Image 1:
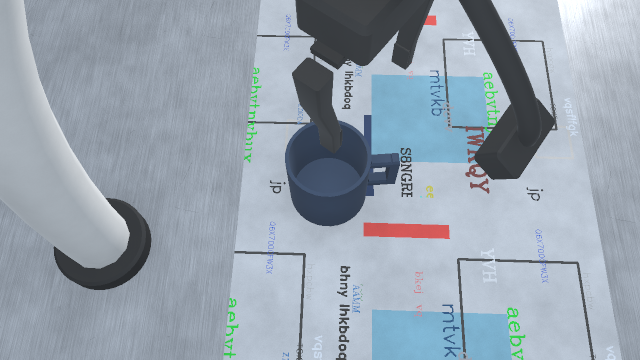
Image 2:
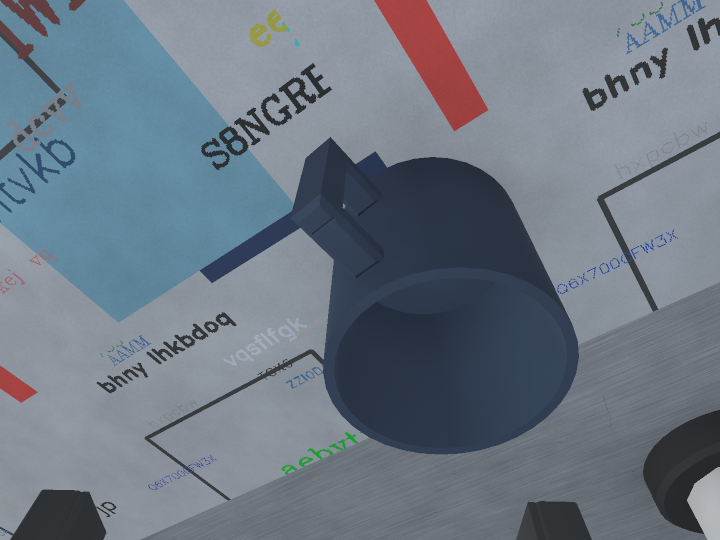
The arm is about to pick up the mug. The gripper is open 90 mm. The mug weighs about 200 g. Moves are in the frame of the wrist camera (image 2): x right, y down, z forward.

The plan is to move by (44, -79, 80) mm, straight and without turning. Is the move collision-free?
No

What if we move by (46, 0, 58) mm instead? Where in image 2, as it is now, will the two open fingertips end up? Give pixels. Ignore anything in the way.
(330, 431) and (611, 437)

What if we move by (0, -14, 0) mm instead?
(99, 446) and (520, 455)
